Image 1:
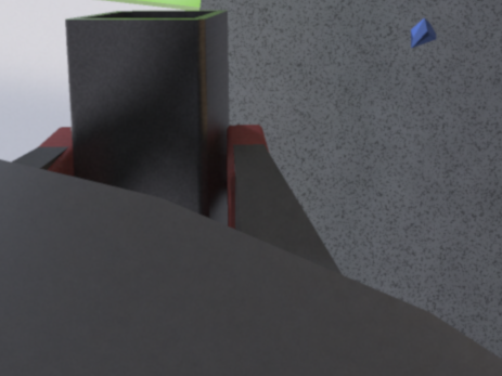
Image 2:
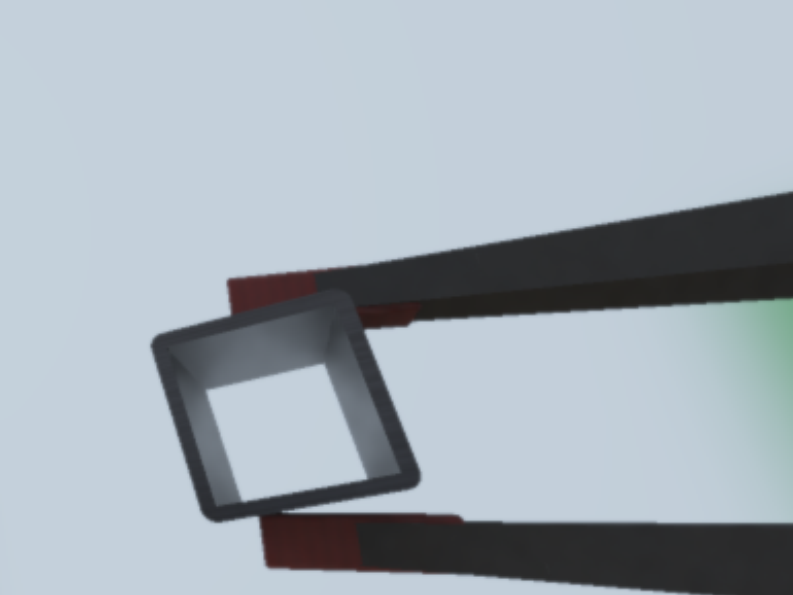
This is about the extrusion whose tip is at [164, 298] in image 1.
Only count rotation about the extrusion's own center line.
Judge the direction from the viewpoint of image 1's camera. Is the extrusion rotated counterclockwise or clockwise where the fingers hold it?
Clockwise
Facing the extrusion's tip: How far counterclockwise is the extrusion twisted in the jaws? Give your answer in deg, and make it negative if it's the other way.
+10.4
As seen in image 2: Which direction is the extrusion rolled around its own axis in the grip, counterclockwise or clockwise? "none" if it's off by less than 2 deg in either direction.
Counterclockwise
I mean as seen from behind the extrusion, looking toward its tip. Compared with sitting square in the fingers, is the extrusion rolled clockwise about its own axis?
Yes
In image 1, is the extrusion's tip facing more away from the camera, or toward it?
Away
